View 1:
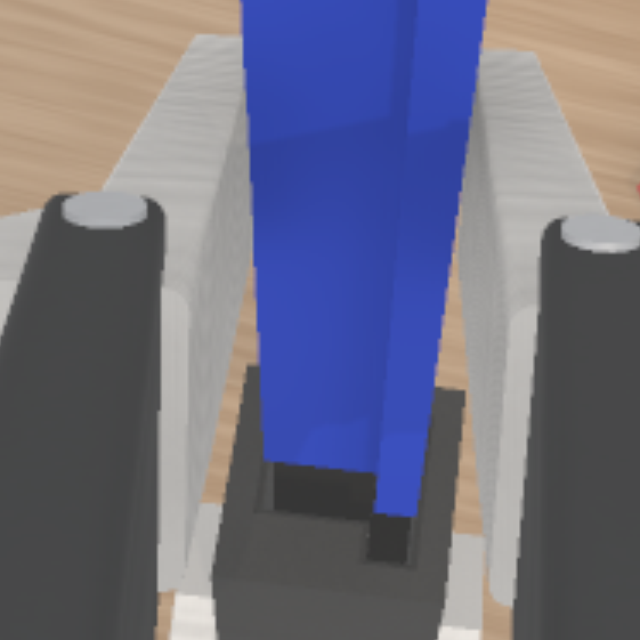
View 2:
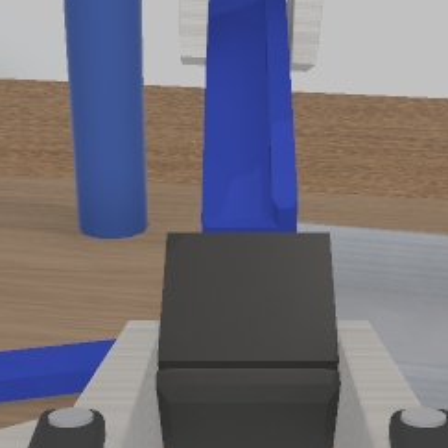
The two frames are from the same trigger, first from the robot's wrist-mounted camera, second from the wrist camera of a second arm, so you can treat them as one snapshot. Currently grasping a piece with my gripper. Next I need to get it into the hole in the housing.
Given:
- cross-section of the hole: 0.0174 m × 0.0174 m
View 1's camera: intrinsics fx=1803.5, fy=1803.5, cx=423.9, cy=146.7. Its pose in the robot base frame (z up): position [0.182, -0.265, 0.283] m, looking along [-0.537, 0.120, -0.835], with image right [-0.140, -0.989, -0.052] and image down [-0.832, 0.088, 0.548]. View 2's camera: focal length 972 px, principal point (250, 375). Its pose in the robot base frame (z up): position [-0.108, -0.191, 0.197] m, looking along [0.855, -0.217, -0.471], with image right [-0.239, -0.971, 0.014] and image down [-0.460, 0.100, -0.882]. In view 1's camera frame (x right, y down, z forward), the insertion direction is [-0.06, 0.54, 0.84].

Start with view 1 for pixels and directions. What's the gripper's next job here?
It's lined up and straight, so guide it straight in.
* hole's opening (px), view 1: (342, 480)
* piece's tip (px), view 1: (346, 439)
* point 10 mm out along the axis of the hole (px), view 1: (345, 445)
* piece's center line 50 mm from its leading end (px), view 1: (357, 204)
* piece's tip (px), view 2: (249, 239)
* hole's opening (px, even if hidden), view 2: (248, 288)
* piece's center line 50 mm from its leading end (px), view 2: (246, 72)
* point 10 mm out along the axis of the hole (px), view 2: (248, 247)
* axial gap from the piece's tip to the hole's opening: 11.9 mm
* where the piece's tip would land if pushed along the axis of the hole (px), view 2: (249, 288)
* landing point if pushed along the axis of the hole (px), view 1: (343, 480)

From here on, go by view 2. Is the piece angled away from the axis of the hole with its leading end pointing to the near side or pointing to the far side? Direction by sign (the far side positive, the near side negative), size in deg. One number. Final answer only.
0
